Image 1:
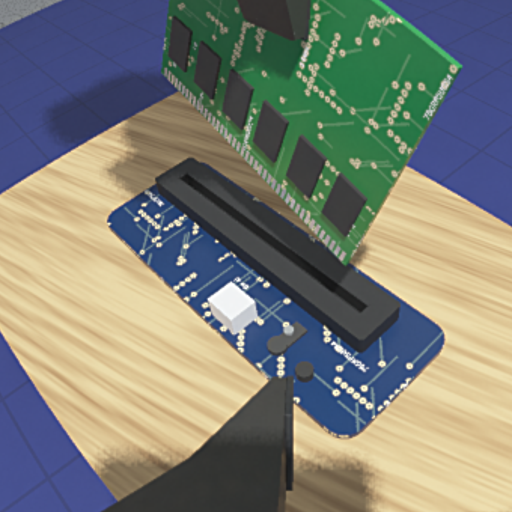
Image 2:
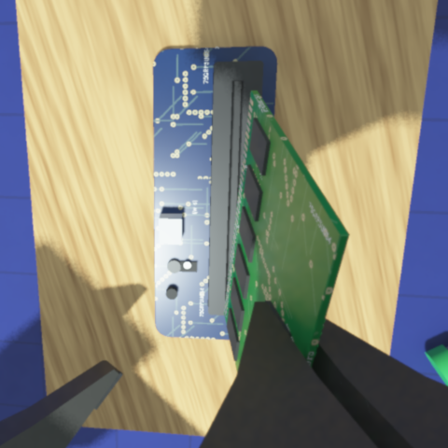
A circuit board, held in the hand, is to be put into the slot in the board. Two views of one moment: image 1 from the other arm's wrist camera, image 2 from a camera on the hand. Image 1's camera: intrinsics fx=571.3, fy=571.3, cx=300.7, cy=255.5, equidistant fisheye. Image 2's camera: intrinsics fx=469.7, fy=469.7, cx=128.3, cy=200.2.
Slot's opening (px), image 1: [261, 233]
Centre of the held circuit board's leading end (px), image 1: [244, 157]
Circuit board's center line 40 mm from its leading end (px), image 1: [274, 46]
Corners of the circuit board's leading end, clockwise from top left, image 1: [164, 76], [168, 74], [343, 257], [339, 260]
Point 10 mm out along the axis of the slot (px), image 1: [258, 210]
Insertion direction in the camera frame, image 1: [0.05, 0.67, 0.74]
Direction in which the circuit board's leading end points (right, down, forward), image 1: [-0.24, 0.54, 0.81]
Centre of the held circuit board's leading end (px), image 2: [237, 218]
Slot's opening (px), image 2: [233, 197]
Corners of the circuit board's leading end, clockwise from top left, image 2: [250, 97], [255, 97], [228, 308], [224, 308]
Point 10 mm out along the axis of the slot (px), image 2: [235, 204]
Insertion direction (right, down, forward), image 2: [0.13, -0.26, 0.96]
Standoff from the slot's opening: 31.6 mm
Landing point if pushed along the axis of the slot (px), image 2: [230, 194]
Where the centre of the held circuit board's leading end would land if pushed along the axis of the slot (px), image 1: [256, 233]

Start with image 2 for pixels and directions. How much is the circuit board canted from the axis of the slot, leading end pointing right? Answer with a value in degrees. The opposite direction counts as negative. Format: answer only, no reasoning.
-0.5

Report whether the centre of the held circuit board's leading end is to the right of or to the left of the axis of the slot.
Left

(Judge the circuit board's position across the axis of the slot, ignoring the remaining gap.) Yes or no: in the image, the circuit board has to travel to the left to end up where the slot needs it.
No

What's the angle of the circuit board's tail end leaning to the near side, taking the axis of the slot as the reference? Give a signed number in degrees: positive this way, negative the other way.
-18.9

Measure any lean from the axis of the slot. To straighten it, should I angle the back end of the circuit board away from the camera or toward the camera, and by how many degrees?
Toward the camera, 18.9 degrees

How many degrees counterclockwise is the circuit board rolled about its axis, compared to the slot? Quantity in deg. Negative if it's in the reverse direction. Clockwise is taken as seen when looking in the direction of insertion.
-1.3

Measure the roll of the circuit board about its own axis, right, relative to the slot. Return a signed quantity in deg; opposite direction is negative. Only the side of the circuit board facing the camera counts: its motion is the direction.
1.3

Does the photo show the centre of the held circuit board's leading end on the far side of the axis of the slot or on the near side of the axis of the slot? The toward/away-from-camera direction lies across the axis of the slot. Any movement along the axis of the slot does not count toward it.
Near side

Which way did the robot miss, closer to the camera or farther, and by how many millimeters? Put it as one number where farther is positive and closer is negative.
-1.5 mm
